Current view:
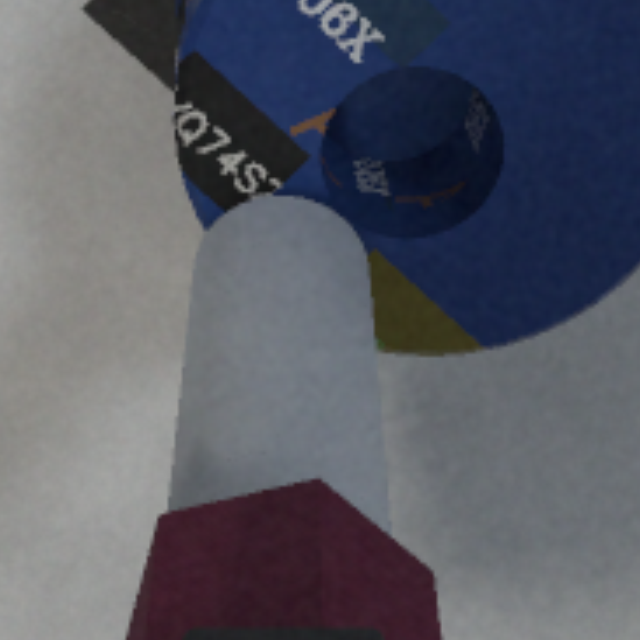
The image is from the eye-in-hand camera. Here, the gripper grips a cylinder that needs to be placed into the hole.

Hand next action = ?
Swing the cylinder's tail end 3 deg right, pivoting on its tip. Move the cylinder 22.5 mm right and 13.2 mm closer to the camera. Then push it straight in.

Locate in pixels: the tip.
(281,275)

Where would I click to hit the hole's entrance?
(412,154)

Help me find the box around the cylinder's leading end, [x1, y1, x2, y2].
[193, 196, 368, 350]

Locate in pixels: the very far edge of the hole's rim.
(426,236)

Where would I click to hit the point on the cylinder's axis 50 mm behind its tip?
(279,463)

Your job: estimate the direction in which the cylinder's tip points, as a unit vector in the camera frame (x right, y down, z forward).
[0.00, -0.50, 0.87]

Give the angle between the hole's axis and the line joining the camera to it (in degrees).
23 deg

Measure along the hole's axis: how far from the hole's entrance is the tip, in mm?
4.0 mm

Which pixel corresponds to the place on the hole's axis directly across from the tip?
(415,165)

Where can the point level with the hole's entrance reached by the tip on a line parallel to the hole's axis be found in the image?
(279,264)

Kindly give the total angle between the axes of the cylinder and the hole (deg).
3 deg
